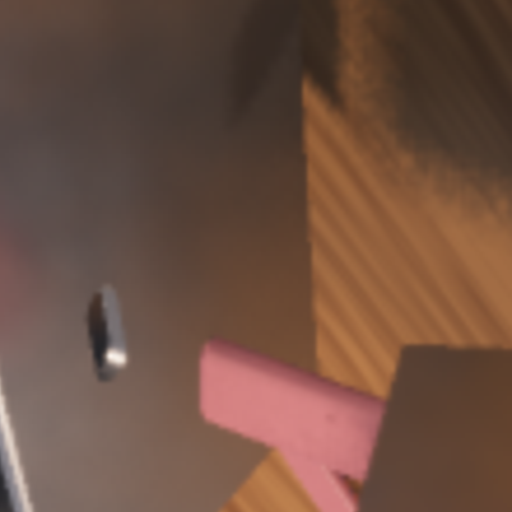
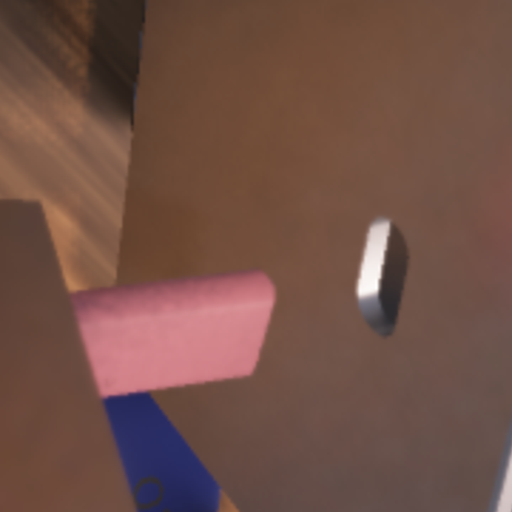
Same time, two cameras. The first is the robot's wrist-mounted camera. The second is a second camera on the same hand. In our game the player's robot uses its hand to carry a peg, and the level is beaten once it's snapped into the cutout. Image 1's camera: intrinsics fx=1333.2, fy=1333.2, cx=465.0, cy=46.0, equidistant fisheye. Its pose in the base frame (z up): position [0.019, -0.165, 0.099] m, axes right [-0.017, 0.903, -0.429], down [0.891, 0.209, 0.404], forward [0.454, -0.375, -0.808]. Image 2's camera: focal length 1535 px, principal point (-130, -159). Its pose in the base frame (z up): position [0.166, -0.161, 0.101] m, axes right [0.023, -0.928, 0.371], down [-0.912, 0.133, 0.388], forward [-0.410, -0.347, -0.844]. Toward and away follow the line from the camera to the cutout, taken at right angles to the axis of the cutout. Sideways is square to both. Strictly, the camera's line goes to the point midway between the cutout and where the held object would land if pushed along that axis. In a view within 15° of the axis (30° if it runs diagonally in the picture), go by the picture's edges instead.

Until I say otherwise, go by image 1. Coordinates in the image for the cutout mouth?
(106, 335)

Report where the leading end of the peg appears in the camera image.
(206, 376)

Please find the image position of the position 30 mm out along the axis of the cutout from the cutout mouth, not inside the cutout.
(412, 451)

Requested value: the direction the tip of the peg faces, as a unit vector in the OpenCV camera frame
[-0.93, -0.26, 0.27]

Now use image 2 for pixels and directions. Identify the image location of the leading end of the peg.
(258, 321)

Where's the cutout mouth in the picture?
(382, 277)

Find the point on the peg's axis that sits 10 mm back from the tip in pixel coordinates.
(131, 338)

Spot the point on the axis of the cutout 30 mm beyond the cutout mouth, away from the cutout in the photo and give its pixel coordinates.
(14, 382)

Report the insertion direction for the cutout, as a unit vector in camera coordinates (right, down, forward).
[0.93, -0.13, 0.35]

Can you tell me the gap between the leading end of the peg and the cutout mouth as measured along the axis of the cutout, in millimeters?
11.1

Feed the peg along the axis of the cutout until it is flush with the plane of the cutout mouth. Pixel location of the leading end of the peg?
(385, 284)

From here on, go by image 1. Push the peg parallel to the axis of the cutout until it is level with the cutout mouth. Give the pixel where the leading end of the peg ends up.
(103, 334)

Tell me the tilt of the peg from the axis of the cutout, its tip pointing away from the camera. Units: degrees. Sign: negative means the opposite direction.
-6.9

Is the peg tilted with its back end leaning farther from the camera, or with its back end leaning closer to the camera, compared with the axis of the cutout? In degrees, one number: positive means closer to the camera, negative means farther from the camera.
-6.9

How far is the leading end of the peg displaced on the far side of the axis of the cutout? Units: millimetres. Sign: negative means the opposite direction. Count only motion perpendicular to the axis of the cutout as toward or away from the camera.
-0.5
